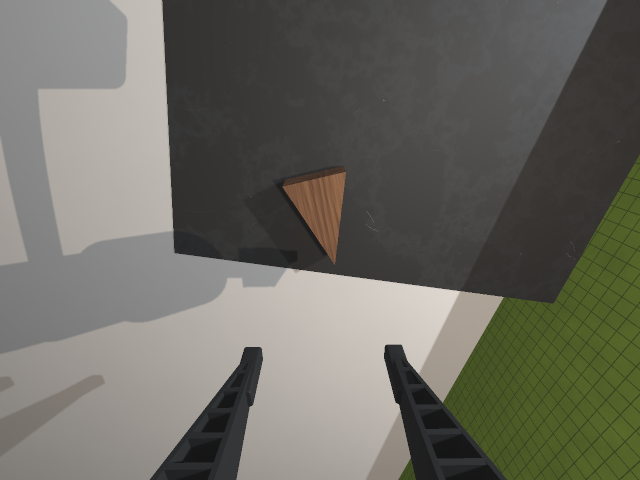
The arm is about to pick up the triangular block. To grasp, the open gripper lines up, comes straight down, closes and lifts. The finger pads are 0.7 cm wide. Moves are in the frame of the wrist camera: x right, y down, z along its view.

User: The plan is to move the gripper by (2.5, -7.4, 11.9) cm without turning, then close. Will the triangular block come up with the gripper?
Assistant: No.

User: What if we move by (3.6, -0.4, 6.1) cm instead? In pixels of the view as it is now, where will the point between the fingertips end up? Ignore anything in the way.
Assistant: (371, 315)

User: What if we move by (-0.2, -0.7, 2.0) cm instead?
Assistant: (320, 328)

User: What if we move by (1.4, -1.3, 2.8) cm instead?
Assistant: (346, 313)

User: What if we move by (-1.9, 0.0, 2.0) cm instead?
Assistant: (290, 339)

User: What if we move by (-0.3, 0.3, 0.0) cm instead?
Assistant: (317, 357)

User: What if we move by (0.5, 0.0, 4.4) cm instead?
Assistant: (330, 327)

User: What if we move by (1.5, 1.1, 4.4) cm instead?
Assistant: (345, 343)

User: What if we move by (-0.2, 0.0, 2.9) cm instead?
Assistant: (318, 334)
